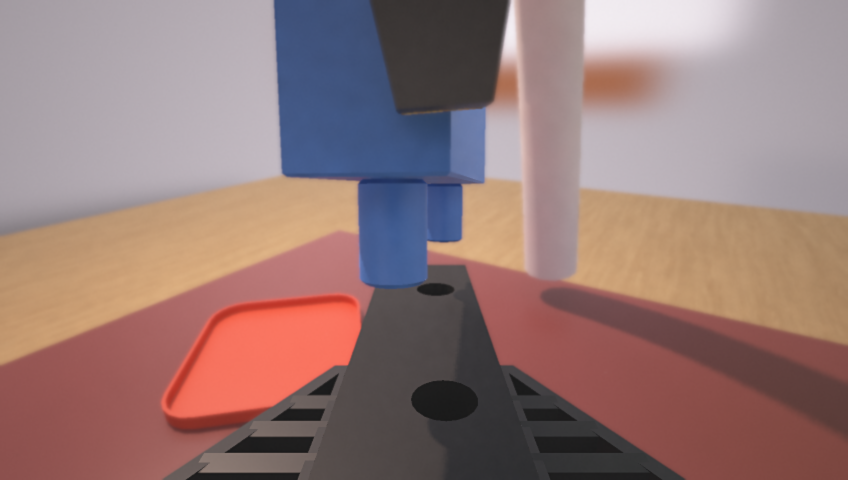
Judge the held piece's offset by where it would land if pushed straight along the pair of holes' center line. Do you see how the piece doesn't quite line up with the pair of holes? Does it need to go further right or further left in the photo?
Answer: It needs to go further right.
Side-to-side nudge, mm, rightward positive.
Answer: 2.5 mm
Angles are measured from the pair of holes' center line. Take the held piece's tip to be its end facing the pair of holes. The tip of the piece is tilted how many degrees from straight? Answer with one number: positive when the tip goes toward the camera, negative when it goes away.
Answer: +6°
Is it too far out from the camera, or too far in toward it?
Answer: Too far out from the camera, 0.7 mm.
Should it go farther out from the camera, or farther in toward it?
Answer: Farther in toward the camera, 0.7 mm.
